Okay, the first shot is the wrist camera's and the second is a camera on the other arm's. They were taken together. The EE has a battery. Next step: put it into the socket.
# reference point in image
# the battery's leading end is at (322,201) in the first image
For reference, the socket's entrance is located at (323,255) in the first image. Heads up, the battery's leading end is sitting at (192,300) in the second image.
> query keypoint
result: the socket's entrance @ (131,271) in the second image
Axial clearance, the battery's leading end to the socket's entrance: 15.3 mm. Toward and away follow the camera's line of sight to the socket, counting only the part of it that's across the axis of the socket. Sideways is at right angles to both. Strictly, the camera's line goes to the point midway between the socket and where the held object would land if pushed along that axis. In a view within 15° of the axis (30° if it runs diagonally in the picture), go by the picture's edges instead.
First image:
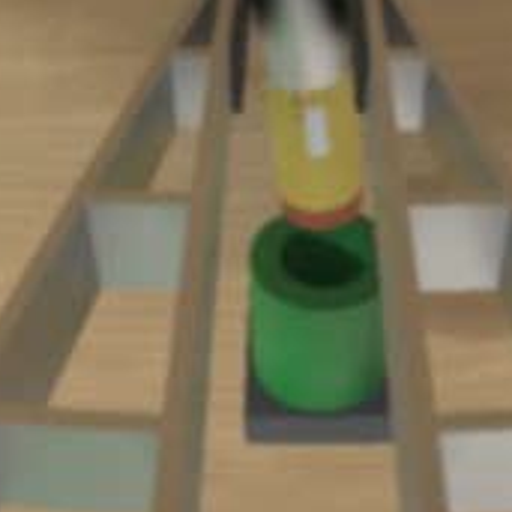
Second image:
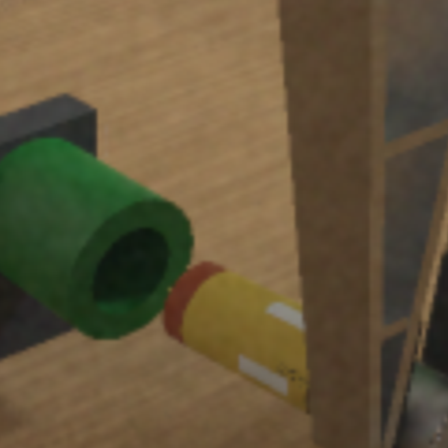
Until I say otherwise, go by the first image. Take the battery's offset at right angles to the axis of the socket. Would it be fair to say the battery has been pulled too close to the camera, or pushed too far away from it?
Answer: pulled
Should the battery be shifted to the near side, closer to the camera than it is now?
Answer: No
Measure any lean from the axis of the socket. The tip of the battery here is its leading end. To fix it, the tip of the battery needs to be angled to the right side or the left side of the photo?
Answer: It needs to be angled to the left side.
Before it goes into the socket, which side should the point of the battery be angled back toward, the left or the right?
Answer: It should be angled back toward the left.
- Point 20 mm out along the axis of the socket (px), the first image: (325,174)
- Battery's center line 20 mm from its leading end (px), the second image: (288,350)
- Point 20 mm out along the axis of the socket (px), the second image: (208,322)
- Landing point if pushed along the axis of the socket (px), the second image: (133,261)
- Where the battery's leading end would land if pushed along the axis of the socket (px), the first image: (321,262)
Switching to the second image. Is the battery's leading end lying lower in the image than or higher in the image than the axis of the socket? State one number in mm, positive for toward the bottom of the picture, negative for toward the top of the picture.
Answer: -2
